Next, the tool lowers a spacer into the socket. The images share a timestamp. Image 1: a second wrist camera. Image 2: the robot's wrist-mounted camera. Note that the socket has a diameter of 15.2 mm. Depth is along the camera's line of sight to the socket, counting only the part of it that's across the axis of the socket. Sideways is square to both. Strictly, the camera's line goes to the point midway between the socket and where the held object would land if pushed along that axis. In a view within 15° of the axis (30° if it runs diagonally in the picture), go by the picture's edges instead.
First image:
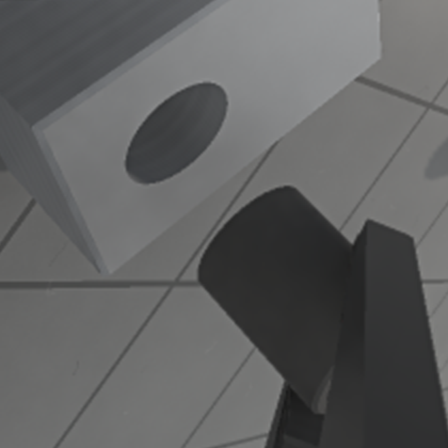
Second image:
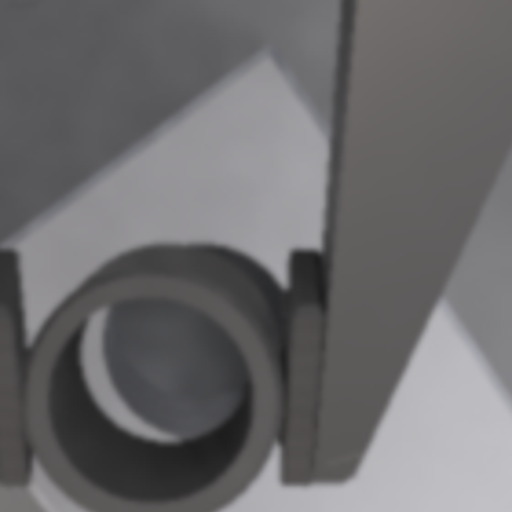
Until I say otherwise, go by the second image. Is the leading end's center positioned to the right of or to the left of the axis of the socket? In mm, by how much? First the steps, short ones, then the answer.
Leading end at x=168, y=355, socket at x=200, y=343
Gap along the axis ≈ 16.4 mm
Pushed straight in, it lands at x=170, y=326
Its miss has a component of 30.7 px to the left
Scale that way ≈ 12.98 px/mm
Offset = 30.7 / 12.98 = 2.4 mm
Answer: 2.4 mm left
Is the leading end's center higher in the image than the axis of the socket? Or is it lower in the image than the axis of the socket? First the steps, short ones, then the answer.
Leading end at x=168, y=355, socket at x=200, y=343
Gap along the axis ≈ 16.4 mm
Pushed straight in, it lands at x=170, y=326
Its miss has a component of 16.2 px toward the top of the picture
Scale that way ≈ 13.02 px/mm
Offset = 16.2 / 13.02 = 1.2 mm
Answer: Higher
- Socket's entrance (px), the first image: x=178, y=133
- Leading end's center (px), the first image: x=250, y=236
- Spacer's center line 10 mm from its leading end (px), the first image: x=307, y=297
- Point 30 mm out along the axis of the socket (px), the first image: x=346, y=296
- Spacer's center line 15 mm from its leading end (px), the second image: x=156, y=388
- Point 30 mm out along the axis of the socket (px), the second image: x=206, y=406
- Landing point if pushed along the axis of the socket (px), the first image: x=164, y=151
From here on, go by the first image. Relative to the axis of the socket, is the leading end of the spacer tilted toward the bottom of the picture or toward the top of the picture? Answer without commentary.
Up
